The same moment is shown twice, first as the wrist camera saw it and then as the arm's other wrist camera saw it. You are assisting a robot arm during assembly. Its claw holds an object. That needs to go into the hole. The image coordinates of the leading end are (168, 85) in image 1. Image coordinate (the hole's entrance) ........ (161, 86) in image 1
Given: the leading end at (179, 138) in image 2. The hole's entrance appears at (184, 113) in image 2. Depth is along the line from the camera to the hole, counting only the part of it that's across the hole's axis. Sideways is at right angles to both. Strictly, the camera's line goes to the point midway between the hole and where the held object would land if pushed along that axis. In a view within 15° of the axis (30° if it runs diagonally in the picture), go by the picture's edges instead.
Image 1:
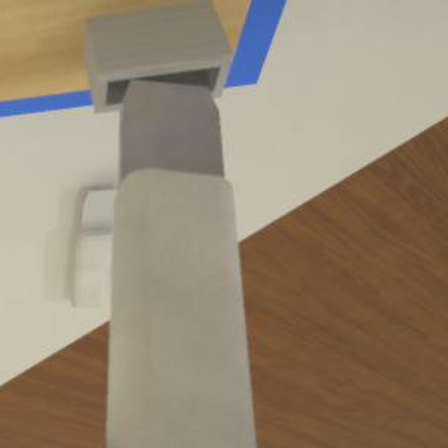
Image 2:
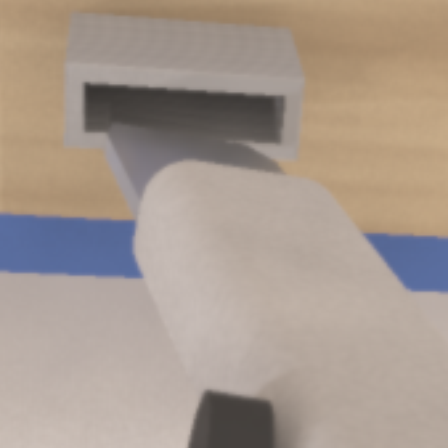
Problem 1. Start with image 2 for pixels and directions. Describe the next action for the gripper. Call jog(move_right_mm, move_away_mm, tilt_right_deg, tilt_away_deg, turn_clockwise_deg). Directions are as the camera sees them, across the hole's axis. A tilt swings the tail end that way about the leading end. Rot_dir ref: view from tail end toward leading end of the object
jog(0.9, -2.1, -9, 1, -9)
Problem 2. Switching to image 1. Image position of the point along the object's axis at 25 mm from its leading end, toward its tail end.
(170, 169)
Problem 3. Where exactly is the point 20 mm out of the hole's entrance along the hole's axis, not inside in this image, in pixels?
(179, 146)
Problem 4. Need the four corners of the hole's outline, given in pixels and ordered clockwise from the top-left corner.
(107, 81), (221, 66), (213, 91), (105, 105)
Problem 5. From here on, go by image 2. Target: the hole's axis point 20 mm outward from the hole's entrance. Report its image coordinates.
(189, 172)
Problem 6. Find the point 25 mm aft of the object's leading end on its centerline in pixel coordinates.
(222, 207)
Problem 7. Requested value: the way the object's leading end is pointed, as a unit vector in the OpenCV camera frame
[-0.30, -0.46, 0.83]
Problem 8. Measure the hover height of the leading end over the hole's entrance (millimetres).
3 mm
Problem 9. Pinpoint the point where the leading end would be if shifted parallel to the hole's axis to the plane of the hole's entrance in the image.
(178, 130)
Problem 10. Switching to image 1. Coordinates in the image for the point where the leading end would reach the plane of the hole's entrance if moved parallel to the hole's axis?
(165, 77)
